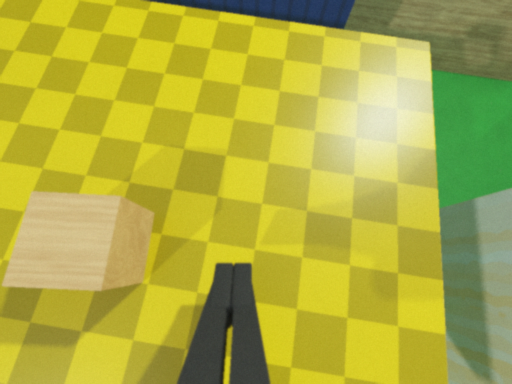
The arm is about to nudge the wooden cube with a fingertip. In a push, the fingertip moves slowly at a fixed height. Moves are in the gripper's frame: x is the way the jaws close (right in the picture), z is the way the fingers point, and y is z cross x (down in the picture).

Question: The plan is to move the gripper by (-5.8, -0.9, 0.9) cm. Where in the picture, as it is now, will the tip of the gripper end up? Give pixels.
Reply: (112, 247)

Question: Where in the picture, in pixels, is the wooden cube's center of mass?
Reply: (93, 242)

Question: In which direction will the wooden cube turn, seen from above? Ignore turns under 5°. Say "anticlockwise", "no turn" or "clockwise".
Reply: no turn
